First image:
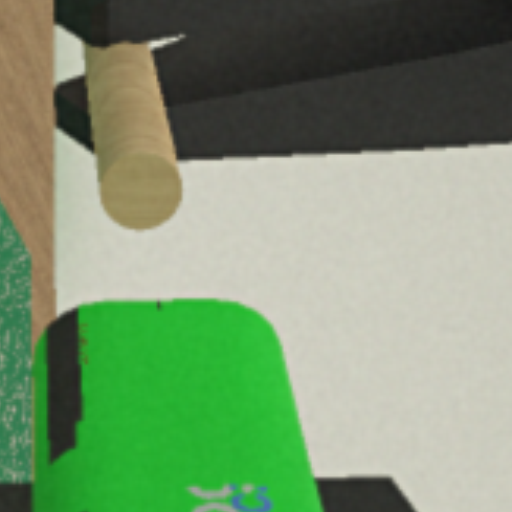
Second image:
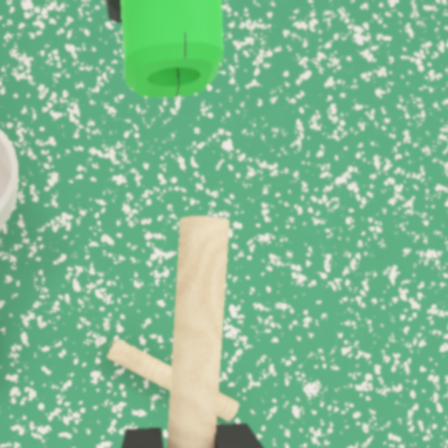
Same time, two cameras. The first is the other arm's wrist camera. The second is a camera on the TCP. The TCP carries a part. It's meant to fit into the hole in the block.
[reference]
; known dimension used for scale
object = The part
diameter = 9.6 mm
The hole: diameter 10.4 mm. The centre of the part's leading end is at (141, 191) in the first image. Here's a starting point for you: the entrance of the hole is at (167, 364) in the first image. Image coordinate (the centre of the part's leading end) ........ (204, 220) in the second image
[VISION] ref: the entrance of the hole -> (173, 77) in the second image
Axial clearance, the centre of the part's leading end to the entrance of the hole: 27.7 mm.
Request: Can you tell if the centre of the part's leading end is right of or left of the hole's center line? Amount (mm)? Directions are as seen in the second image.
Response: 4.8 mm right

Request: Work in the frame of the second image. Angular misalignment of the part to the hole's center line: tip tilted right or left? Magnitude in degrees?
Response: 6° right

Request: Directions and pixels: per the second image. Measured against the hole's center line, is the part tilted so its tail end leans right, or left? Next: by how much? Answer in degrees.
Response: 6° left

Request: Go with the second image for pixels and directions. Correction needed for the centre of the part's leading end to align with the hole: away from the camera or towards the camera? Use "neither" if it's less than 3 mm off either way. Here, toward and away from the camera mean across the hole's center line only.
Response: neither

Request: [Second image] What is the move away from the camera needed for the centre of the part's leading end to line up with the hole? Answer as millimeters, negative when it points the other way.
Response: -1.6

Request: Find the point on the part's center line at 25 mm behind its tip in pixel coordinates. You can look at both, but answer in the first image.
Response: (128, 117)

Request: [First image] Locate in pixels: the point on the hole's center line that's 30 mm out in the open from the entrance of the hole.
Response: (148, 219)

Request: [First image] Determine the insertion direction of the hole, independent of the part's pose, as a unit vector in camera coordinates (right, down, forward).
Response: [0.01, 0.56, -0.83]

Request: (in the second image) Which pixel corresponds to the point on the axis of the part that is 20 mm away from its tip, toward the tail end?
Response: (198, 320)

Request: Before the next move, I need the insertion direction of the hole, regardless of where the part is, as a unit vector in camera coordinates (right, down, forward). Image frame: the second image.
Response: [-0.05, -1.00, -0.06]

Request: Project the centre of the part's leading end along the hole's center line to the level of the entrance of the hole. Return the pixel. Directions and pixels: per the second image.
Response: (198, 77)

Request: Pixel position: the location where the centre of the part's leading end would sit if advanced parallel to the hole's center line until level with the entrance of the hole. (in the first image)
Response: (158, 324)

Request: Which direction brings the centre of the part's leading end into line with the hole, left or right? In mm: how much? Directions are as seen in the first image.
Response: 0.4 mm right
